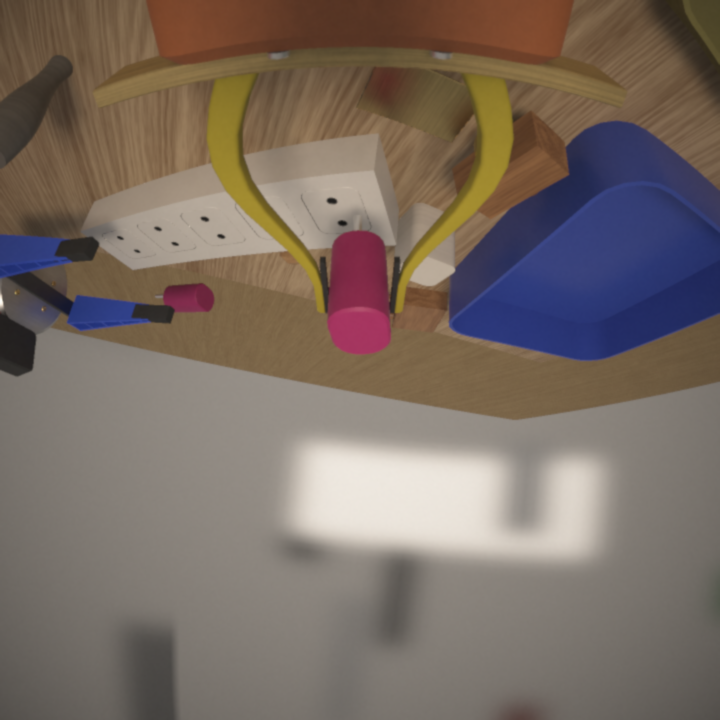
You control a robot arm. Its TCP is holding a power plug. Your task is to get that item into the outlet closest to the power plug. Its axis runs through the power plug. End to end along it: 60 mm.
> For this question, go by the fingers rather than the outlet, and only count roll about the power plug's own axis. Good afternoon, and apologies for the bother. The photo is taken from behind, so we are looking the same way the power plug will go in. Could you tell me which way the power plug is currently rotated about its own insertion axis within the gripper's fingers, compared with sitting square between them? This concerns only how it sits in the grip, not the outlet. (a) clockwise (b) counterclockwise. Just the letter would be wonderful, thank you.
b

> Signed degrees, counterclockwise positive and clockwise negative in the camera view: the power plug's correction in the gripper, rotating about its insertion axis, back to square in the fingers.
-7°

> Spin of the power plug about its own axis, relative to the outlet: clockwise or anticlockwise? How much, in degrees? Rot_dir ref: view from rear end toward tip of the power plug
clockwise, 6°

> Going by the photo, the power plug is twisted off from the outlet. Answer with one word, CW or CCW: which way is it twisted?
CW

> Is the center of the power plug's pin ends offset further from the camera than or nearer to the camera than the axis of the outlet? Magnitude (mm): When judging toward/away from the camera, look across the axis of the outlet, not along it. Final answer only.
nearer, 4.8 mm

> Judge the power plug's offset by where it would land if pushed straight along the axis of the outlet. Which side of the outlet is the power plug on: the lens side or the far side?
the lens side

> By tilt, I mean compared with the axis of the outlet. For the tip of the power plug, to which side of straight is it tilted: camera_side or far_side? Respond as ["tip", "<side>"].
["tip", "far_side"]

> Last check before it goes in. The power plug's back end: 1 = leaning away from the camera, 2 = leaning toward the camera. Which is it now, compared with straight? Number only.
2

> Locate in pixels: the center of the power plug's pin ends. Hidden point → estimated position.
[360, 232]

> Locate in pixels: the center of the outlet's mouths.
[337, 212]

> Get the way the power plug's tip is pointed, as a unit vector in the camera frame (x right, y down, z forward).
[0.00, -0.87, 0.49]

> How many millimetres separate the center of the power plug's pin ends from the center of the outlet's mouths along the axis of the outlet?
13.9 mm

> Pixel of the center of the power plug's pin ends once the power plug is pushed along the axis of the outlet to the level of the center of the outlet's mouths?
[363, 210]

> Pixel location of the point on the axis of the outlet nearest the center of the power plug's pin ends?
[333, 233]

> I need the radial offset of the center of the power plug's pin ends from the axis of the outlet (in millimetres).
13.7 mm
